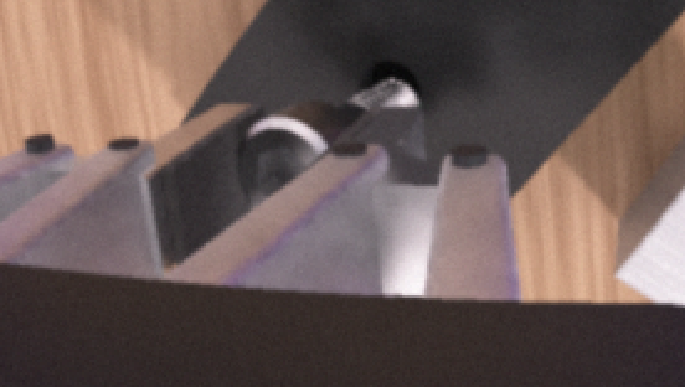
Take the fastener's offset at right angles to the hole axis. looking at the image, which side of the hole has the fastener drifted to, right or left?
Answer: right

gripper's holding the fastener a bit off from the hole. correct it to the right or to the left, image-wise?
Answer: to the left

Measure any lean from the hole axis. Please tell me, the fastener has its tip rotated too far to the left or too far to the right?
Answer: Too far to the right.

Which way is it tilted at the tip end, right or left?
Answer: right

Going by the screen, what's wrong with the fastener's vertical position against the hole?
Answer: It's low

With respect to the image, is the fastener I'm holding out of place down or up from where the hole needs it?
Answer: down

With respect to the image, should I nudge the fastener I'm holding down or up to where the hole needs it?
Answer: up
